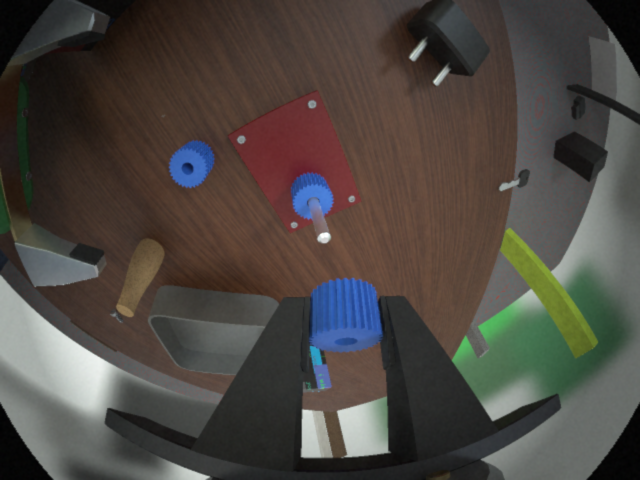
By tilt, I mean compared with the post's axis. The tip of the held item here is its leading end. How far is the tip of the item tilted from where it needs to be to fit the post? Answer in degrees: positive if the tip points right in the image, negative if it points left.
+11.3°
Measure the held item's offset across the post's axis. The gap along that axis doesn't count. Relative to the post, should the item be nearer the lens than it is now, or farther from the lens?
Nearer
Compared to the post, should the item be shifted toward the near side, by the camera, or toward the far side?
Toward the near side, 1 mm.
